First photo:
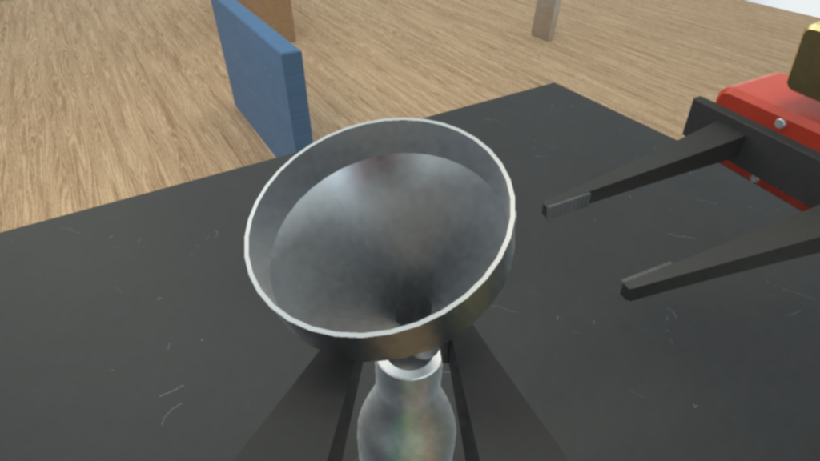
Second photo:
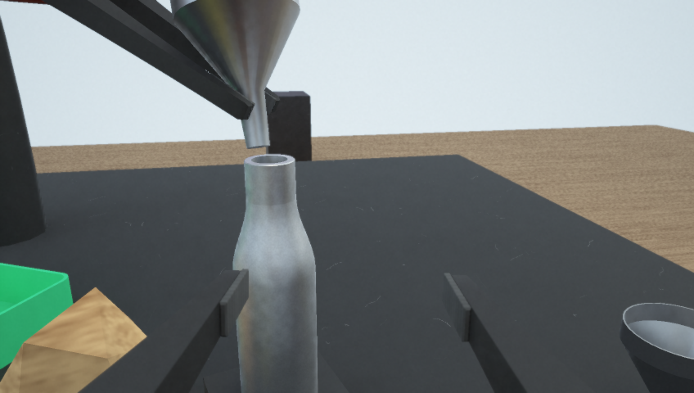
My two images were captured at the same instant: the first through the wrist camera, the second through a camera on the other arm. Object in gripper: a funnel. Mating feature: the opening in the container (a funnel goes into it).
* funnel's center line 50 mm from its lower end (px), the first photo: [390, 250]
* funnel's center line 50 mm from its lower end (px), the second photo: [239, 26]
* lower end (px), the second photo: [258, 147]
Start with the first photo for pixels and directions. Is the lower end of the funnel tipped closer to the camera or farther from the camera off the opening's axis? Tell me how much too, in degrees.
farther, 14 deg
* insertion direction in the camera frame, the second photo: [0.00, 0.96, 0.30]
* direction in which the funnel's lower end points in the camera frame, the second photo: [0.15, 0.99, 0.04]
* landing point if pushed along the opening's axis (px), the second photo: [259, 161]
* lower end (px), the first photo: [424, 343]
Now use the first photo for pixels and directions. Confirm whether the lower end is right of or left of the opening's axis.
right
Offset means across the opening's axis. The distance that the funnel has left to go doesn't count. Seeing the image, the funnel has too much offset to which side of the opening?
The right
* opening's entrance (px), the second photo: [269, 159]
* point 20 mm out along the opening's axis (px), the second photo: [267, 112]
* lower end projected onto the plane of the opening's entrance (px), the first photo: [423, 355]
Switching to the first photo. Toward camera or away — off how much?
2 mm toward the camera.
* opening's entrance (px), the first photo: [409, 348]
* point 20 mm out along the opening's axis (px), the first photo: [410, 305]
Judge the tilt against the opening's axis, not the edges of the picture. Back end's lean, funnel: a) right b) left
b
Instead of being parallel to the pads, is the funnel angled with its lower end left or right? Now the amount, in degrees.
right, 11 deg
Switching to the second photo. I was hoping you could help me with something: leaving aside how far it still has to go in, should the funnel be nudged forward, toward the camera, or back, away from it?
back
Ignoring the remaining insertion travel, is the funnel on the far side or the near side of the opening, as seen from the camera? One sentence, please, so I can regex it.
It is on the near side.
